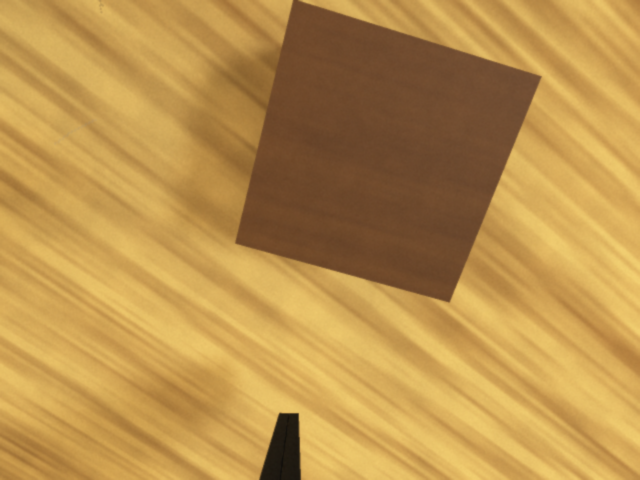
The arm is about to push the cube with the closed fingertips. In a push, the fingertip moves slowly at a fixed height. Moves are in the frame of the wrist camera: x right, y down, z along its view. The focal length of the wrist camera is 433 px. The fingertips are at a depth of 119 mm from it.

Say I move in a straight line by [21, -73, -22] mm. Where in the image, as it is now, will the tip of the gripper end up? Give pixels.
[376, 146]

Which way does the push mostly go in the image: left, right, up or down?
up

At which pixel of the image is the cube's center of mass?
[368, 153]

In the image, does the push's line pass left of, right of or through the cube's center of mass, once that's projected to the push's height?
Through it

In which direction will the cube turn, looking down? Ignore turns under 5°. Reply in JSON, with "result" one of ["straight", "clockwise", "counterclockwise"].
{"result": "straight"}
